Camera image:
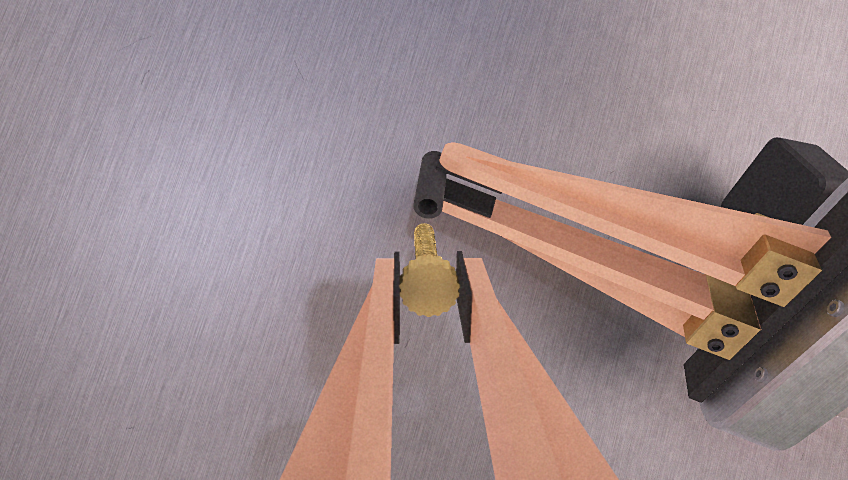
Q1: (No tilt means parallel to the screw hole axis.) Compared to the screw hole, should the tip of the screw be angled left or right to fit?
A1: Right.

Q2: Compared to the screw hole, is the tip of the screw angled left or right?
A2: Left.

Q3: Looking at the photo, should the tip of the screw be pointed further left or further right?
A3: It should be pointed further right.

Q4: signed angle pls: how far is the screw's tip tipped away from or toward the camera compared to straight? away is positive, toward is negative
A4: +17.9°

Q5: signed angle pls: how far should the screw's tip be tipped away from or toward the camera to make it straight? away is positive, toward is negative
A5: -17.9°
